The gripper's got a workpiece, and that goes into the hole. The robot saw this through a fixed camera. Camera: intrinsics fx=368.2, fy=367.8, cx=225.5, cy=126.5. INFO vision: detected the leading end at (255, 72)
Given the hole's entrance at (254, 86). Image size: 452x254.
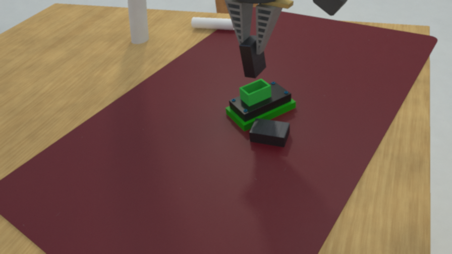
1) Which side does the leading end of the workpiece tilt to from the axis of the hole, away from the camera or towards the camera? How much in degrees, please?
towards, 3°

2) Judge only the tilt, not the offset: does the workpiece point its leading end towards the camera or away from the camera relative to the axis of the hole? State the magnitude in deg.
towards, 3°

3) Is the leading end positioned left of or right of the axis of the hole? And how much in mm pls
right, 2.5 mm

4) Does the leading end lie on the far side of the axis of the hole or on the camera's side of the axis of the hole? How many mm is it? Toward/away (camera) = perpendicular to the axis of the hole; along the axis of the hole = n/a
Unclear from this view: somewhere between 7.0 mm to the camera's side and 5.0 mm to the far side. A closer look or another angle would help.

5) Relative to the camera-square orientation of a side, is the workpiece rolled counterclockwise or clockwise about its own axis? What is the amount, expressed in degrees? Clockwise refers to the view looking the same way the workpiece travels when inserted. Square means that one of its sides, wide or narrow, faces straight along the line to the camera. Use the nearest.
clockwise, 33°

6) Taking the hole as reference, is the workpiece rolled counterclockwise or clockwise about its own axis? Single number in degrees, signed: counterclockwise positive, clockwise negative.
28

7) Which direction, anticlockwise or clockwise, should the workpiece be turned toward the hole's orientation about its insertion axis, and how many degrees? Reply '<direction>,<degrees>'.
clockwise,28

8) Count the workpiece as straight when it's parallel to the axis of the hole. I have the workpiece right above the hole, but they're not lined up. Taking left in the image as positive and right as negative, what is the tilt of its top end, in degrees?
5°

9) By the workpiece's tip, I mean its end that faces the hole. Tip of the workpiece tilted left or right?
Right
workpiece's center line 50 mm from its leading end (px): (250, 41)
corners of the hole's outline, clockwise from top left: (241, 87), (260, 79), (268, 85), (248, 93)
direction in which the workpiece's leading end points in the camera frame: [0.19, 0.79, 0.58]
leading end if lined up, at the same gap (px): (254, 73)
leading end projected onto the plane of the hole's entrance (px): (256, 85)
